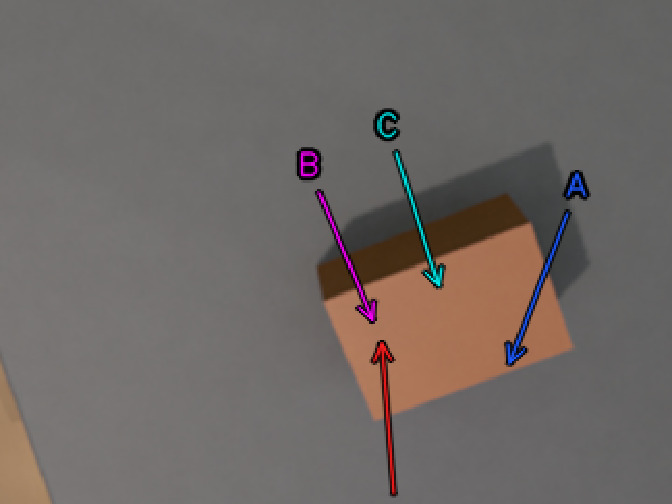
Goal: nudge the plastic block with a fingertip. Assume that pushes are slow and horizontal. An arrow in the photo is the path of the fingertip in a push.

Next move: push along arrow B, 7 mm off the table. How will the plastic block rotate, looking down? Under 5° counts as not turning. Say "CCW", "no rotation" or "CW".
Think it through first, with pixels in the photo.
The push goes from [319, 192] to [372, 319].
In the photo, it goes mostly down.
The center of mass is at [441, 306]. Projected to the push's height, it's at [437, 296].
The push's line passes left of the center of mass.
Pushing down, left of the center of mass, turns it counterclockwise.
Answer: CCW
